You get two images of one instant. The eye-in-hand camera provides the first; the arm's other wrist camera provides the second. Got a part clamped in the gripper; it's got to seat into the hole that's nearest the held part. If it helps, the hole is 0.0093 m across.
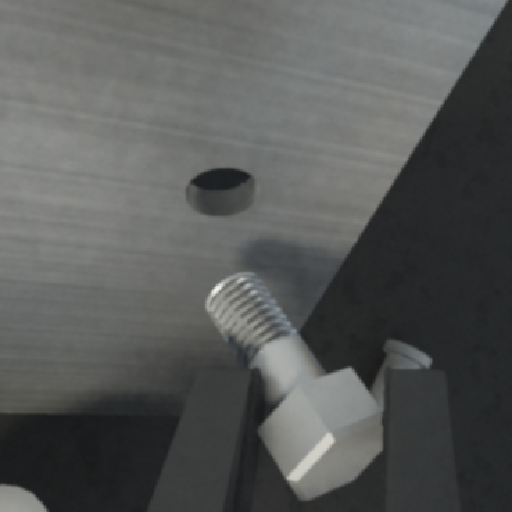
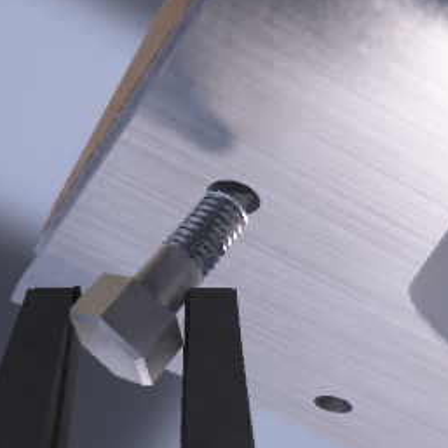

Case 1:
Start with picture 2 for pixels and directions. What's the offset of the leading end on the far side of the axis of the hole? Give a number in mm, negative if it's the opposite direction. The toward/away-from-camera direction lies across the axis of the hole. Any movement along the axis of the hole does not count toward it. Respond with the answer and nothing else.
-9
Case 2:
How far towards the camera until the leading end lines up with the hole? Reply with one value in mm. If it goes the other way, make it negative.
-9
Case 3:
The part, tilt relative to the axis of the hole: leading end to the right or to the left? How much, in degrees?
21.4° right
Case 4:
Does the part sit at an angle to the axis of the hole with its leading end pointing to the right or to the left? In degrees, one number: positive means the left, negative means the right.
-21.4
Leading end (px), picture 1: (233, 293)
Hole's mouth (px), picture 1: (222, 192)
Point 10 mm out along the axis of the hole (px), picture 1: (229, 254)
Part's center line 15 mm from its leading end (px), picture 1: (290, 379)
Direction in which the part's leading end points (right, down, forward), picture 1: [-0.57, -0.62, 0.54]
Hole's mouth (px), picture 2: (233, 198)
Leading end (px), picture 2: (227, 209)
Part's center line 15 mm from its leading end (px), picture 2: (165, 281)
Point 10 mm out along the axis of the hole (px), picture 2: (219, 247)
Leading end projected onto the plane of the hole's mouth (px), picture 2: (240, 163)
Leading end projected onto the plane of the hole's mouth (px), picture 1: (227, 239)
